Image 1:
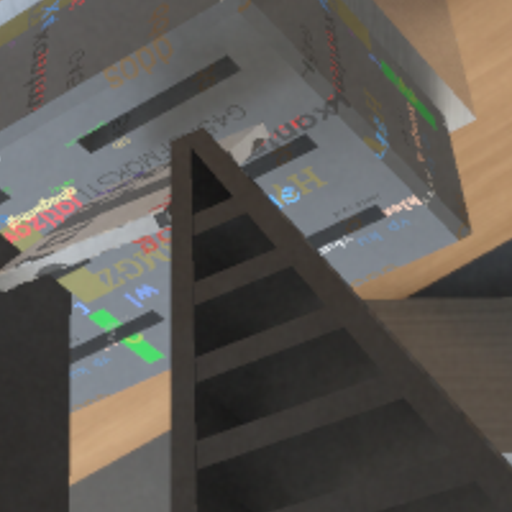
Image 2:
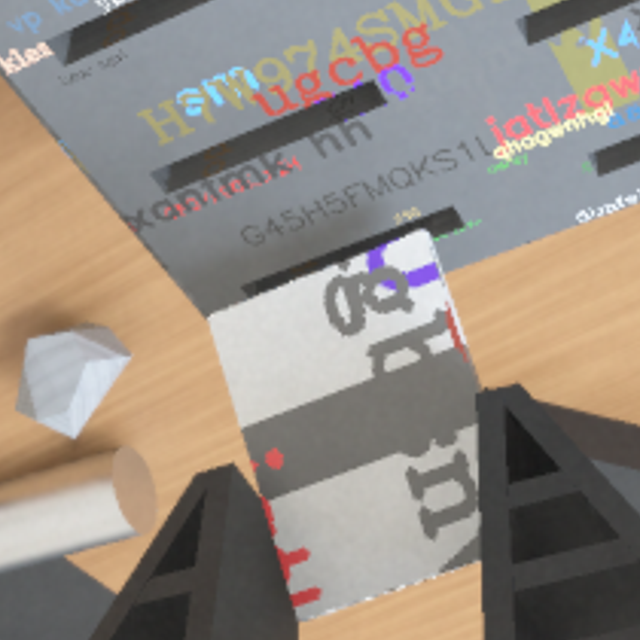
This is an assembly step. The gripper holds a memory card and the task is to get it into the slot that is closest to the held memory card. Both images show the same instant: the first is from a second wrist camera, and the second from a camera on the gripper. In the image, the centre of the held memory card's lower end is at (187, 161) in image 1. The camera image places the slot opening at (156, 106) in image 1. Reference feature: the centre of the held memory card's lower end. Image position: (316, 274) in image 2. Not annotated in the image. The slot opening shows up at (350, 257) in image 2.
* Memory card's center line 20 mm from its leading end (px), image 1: (124, 214)
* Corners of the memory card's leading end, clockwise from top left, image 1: (110, 185), (263, 121), (270, 136), (117, 199)
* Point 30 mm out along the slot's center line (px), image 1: (156, 288)
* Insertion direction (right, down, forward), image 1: [0.03, -0.68, 0.73]
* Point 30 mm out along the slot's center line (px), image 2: (347, 482)
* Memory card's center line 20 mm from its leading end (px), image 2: (376, 463)
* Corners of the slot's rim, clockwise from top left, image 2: (239, 286), (452, 205), (466, 226), (254, 305)
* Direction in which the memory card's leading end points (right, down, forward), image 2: [-0.30, -0.92, 0.24]
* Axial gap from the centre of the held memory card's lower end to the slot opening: 6.8 mm
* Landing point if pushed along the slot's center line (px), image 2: (318, 228)
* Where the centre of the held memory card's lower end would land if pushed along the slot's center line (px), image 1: (186, 124)
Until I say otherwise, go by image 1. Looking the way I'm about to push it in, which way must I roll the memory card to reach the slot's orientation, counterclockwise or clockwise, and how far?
Counterclockwise, 4°.
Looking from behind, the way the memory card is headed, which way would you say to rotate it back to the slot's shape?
Counterclockwise.
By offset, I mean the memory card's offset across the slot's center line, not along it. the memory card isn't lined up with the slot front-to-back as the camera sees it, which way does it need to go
forward, toward the camera
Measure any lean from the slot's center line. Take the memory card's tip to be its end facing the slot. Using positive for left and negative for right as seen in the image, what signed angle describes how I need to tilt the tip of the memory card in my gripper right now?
22°
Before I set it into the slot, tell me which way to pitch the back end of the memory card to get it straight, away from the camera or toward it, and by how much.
Away from the camera by 27°
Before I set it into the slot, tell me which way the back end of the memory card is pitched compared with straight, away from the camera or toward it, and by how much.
Toward the camera by 27°
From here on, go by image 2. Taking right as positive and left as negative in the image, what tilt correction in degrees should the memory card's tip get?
19°
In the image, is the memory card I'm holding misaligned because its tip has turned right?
No
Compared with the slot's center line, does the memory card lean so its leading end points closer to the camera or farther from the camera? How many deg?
30 degrees closer
